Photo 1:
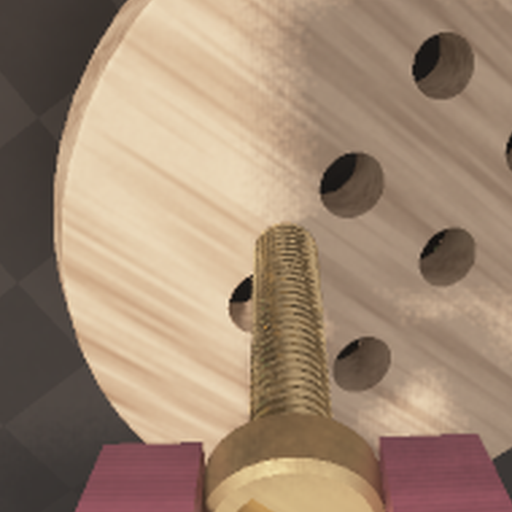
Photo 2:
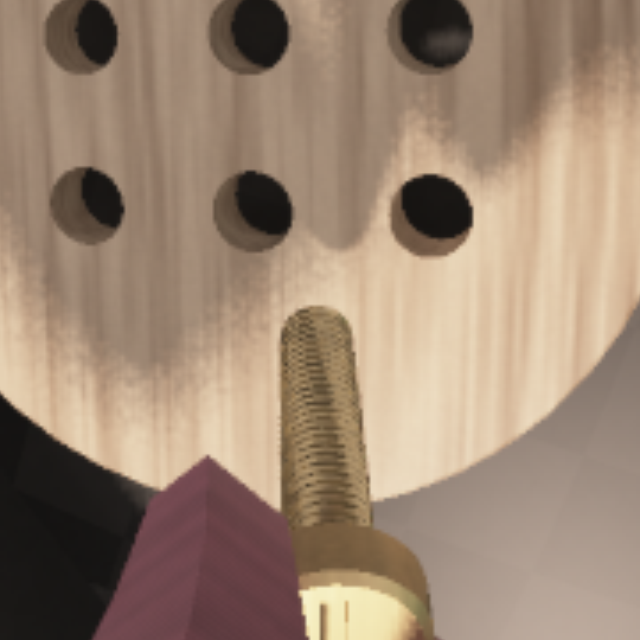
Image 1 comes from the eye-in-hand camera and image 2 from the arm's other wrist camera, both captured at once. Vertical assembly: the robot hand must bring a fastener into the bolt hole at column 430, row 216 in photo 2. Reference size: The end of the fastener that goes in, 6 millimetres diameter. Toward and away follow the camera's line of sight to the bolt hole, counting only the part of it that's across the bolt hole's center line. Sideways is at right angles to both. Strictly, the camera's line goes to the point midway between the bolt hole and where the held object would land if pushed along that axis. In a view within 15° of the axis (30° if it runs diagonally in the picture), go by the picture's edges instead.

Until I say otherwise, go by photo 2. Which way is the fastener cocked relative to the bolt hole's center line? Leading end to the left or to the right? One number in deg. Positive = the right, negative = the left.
-14

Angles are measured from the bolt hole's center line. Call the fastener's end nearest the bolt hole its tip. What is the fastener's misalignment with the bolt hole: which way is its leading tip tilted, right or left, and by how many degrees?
Left, 14 degrees

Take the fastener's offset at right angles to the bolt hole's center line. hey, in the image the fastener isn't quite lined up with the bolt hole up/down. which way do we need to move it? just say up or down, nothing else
up

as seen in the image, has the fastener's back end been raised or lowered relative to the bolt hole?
it's been lowered.

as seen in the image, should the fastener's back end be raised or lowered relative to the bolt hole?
it should be raised.

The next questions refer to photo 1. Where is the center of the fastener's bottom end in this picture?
x=285, y=249

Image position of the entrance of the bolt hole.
x=261, y=303

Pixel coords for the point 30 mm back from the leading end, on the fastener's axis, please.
x=291, y=460

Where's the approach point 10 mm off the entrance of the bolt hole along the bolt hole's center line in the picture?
x=292, y=348

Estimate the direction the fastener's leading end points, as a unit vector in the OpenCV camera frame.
[0.05, -0.51, 0.86]

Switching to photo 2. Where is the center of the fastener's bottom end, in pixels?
x=315, y=335

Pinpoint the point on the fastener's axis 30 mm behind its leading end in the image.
x=329, y=574

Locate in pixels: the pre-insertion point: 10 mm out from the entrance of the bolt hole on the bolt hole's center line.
x=415, y=242

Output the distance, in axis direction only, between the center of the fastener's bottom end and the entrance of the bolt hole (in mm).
10.6 mm

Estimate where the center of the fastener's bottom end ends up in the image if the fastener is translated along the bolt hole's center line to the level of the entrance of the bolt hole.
x=341, y=301

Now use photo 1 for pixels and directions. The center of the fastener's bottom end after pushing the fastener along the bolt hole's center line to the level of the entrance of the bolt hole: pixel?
x=251, y=208

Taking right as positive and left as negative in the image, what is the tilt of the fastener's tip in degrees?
17°

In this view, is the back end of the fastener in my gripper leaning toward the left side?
Yes
